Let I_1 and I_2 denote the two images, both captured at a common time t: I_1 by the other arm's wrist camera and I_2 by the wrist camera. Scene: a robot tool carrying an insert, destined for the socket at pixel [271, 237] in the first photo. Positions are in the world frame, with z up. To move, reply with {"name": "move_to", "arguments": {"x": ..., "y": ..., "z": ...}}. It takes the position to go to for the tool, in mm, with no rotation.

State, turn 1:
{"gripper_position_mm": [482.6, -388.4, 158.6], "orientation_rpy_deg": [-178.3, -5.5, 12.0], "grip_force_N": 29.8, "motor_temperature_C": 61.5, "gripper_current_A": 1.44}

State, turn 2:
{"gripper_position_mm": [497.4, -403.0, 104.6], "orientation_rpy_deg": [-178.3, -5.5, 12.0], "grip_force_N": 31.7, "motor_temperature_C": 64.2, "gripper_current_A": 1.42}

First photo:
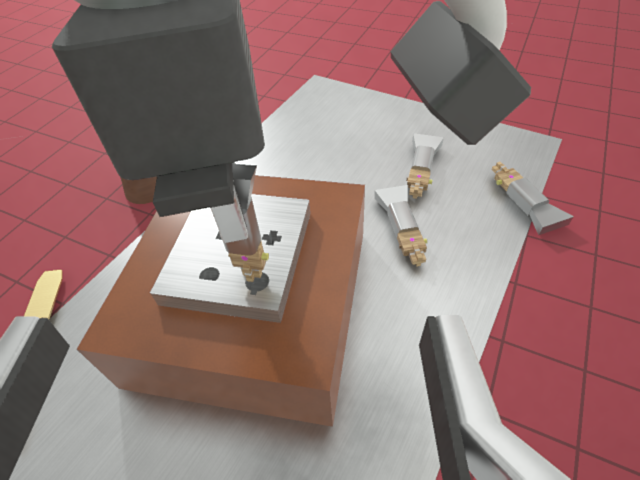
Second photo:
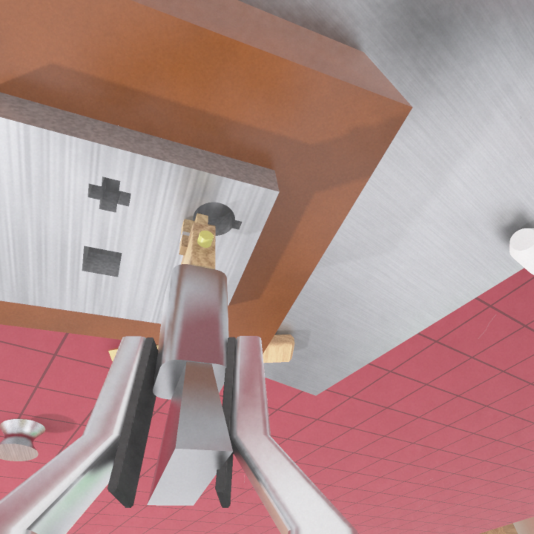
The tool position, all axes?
[497.4, -403.0, 104.6]
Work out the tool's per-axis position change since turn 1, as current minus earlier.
[14.8, -14.6, -54.0]
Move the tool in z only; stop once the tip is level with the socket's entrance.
{"name": "move_to", "arguments": {"x": 497.4, "y": -403.0, "z": 104.5}}
